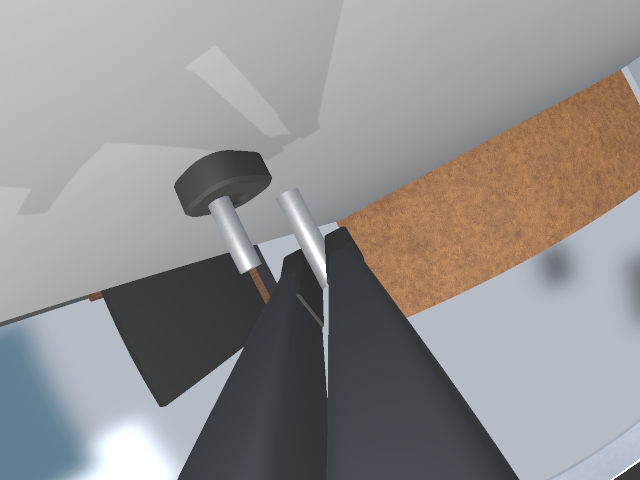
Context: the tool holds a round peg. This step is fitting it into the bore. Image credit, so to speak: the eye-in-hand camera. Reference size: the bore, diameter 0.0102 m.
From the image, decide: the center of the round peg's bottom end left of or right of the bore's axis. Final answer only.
right
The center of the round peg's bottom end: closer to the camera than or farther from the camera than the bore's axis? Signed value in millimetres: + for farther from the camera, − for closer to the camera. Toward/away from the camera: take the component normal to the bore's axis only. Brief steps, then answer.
Tip at (286, 194), bore at (242, 198)
Gap along the axis ≈ 11.2 mm
Pushed straight in, it lands at (274, 170)
Its miss has a component of 11.2 px closer to the camera
Scale that way ≈ 0.64 px/mm
Offset = 11.2 / 0.64 = 17.5 mm
Answer: -17.5
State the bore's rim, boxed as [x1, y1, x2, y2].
[232, 193, 252, 204]
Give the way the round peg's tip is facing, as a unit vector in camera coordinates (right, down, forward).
[-0.46, -0.89, 0.04]
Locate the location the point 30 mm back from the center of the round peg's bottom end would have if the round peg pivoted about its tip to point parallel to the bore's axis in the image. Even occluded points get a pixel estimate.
(322, 261)
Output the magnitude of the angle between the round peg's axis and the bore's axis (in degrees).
0 degrees
